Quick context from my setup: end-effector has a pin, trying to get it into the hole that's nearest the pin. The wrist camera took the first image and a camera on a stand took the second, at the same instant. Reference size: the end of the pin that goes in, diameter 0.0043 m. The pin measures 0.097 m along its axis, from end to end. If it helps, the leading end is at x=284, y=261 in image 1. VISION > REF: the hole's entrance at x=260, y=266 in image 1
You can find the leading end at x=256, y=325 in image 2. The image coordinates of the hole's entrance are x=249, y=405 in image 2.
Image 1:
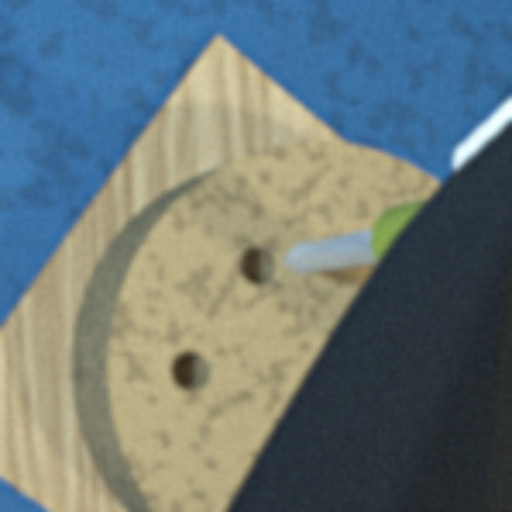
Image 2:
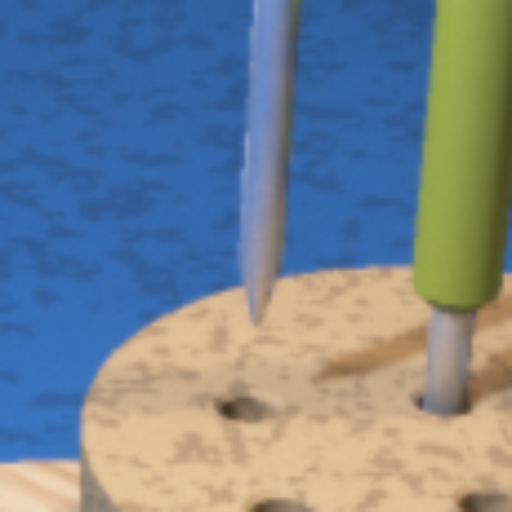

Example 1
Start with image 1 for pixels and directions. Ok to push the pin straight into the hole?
Yes. It's lined up and straight, so push it straight in.
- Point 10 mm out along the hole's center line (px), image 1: x=284, y=261
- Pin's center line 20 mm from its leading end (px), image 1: x=340, y=252
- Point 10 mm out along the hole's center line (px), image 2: x=254, y=316
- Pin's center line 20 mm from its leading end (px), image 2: x=269, y=136
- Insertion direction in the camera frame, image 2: [-0.06, 0.86, 0.51]
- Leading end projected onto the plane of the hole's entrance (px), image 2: x=251, y=403
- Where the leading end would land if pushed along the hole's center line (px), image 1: x=263, y=265
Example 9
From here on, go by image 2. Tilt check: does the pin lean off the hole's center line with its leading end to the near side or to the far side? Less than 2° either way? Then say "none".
none
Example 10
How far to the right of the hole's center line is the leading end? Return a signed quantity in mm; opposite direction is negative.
0
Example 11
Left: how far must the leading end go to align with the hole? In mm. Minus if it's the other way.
0
